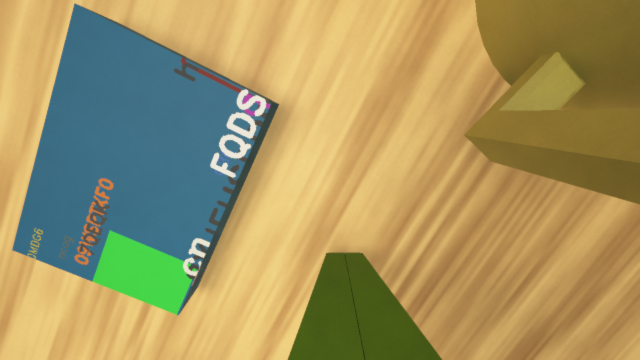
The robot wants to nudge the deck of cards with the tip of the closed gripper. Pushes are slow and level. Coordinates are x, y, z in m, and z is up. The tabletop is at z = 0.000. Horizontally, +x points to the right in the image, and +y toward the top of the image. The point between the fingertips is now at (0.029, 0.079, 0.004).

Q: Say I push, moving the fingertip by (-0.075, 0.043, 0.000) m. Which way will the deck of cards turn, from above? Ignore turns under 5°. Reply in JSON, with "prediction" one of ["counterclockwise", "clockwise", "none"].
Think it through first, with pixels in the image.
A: The push goes from (343, 257) to (128, 145).
In the image, it goes mostly left.
The center of mass is at (149, 175). Projected to the push's height, it's at (155, 172).
The push's line passes above the center of mass.
Pushing left, above the center of mass, turns it counterclockwise.
Answer: {"prediction": "counterclockwise"}
